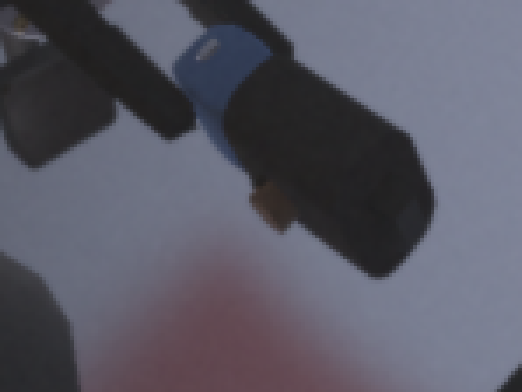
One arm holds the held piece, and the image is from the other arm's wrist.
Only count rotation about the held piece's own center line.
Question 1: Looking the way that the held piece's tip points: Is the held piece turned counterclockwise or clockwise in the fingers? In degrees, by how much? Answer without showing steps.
19 degrees clockwise
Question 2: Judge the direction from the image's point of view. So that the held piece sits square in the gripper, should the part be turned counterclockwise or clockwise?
clockwise
